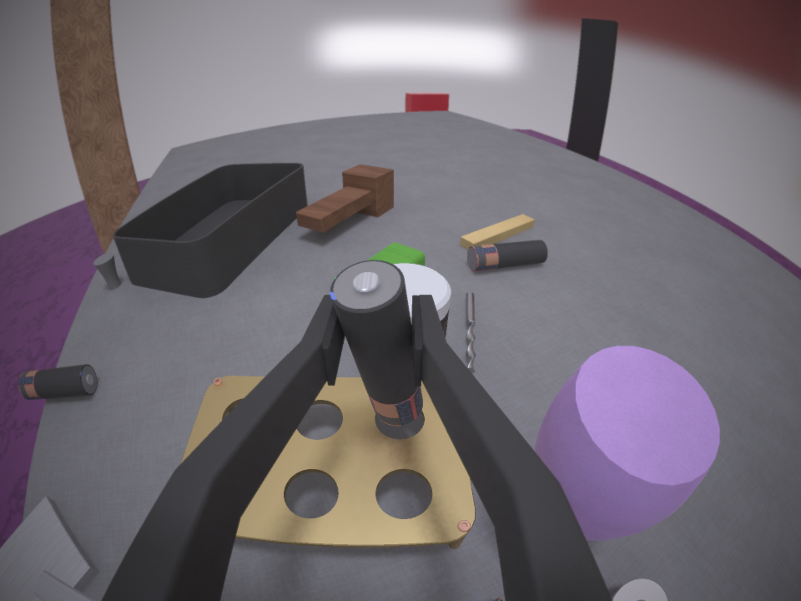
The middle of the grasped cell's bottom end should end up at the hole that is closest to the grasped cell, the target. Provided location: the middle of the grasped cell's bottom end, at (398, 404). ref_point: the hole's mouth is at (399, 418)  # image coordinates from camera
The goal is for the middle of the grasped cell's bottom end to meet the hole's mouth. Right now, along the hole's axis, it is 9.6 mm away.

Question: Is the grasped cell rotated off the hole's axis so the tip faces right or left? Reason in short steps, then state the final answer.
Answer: Tip at (398, 404)
50 mm back along its center line: (378, 329)
If it were straight, that would be at (399, 312)
The difference has a component of 20.1 px left
At about 3.12 px/mm, that's 20.1 / 3.12 = 6.4 mm
Its top leans asin(6.4 / 50) = 7° that way, so its tip points right
Answer: Right
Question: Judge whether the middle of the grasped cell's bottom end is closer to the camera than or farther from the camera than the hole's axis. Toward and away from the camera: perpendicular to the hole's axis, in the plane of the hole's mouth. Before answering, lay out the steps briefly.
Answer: Tip at (398, 404), hole at (399, 418)
Gap along the axis ≈ 9.6 mm
Pushed straight in, it lands at (398, 416)
Its miss has a component of 1.7 px farther from the camera
Scale that way ≈ 1.84 px/mm
Offset = 1.7 / 1.84 = 0.9 mm
Answer: Farther
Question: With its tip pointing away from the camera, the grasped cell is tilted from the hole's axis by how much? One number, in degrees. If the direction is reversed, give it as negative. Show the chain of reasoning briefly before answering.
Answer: If it were straight, the grasped cell would be seen about 37° from end-on
It's seen about 29° from end-on
Its top leans 37 - 29 = 8° closer to the camera, so its tip points farther from the camera
Answer: +8
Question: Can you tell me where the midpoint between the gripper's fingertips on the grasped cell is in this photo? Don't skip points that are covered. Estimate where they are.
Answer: (378, 313)
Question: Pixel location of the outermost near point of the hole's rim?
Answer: (399, 439)
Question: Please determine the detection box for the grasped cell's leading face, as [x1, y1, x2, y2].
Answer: [374, 383, 423, 426]
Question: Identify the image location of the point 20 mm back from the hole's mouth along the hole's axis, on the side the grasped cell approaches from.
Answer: (400, 390)
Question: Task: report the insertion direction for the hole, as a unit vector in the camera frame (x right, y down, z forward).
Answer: [-0.01, 0.80, 0.61]
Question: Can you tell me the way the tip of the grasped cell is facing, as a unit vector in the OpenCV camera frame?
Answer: [0.12, 0.69, 0.71]
